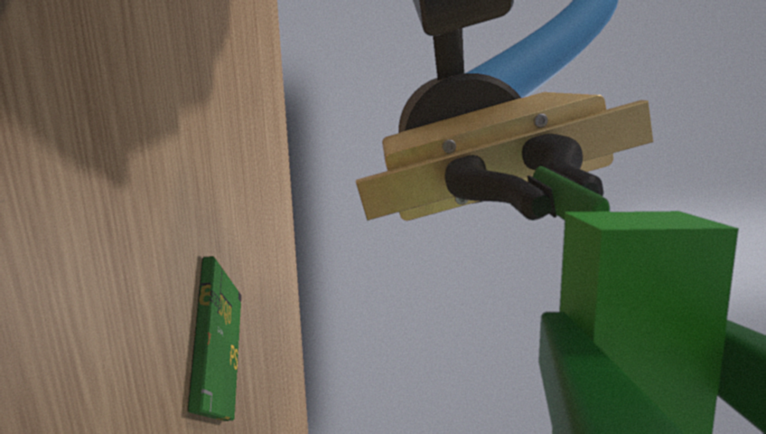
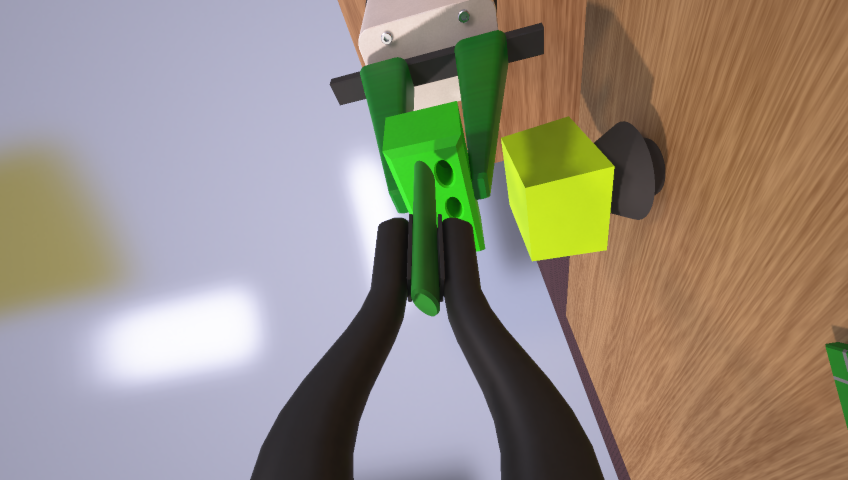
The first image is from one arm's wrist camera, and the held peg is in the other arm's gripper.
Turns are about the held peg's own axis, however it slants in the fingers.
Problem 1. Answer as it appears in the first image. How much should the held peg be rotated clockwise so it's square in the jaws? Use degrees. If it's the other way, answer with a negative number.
-22.0
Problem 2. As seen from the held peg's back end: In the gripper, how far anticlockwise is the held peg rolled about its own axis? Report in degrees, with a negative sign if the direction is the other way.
22.0
